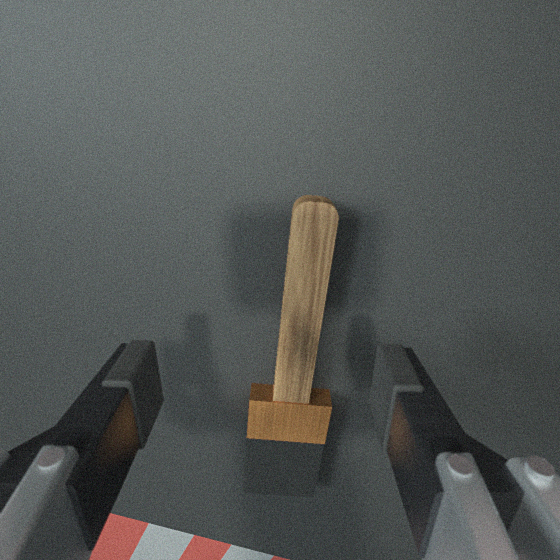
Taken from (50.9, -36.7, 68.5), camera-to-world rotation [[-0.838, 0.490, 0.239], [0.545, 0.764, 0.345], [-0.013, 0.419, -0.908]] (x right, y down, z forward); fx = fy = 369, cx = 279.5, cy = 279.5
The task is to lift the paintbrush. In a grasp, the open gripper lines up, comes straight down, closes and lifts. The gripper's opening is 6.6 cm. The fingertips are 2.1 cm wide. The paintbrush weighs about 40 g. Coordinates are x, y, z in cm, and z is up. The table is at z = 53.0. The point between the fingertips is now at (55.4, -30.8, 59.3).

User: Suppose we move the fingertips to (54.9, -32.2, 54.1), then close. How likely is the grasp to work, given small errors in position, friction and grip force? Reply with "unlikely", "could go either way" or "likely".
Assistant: could go either way

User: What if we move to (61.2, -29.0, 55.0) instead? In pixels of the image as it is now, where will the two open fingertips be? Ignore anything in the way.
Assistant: (119, 390) and (260, 393)

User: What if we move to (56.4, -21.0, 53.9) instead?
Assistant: (294, 437) and (417, 440)

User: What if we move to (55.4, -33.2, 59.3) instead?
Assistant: (104, 314) and (333, 318)

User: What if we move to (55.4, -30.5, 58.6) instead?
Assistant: (171, 362) and (371, 366)

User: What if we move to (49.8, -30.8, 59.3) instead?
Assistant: (316, 283) and (558, 286)

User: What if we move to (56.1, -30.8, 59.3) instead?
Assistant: (144, 380) and (354, 384)

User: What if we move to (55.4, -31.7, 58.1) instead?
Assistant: (155, 329) and (354, 332)
